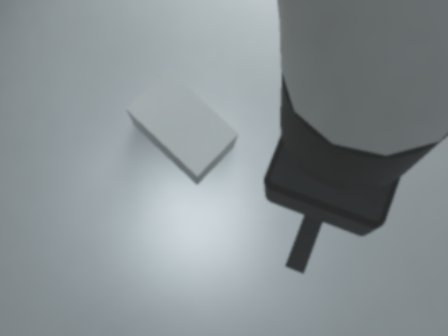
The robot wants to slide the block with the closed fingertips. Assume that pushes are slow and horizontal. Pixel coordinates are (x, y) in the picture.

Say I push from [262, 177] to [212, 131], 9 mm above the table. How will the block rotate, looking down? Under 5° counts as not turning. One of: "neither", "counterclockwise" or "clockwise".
counterclockwise
